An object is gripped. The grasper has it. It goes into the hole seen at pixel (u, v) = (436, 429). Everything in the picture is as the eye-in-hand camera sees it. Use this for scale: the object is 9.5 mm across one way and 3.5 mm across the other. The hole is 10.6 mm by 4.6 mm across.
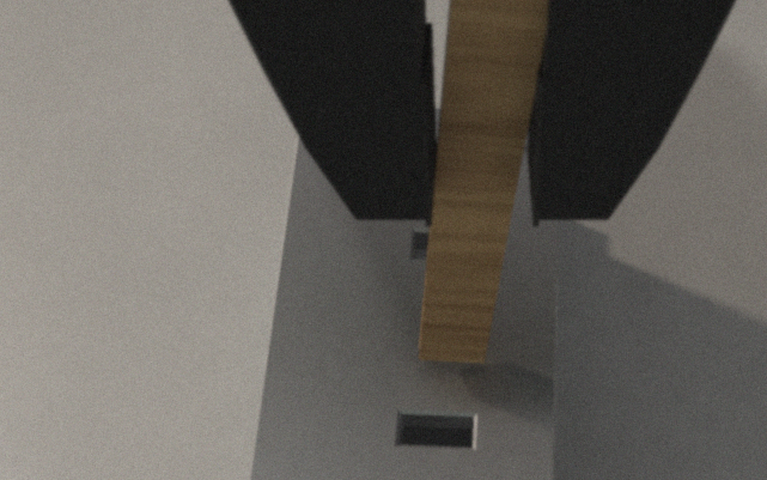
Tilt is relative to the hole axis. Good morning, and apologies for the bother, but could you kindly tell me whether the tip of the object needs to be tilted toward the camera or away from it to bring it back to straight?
Away

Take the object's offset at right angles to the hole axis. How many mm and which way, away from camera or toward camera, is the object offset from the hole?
10.6 mm away from the camera.

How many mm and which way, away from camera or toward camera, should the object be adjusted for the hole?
10.6 mm toward the camera.

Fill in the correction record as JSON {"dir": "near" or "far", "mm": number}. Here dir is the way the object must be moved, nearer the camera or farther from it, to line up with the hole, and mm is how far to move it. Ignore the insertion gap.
{"dir": "near", "mm": 10.6}

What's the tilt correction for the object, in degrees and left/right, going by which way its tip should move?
7° right

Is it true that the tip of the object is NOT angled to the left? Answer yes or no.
no

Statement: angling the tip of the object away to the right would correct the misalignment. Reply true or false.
true

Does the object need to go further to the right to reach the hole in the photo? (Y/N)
N

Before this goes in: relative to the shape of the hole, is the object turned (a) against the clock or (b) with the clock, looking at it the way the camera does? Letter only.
a

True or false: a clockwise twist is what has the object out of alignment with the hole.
False
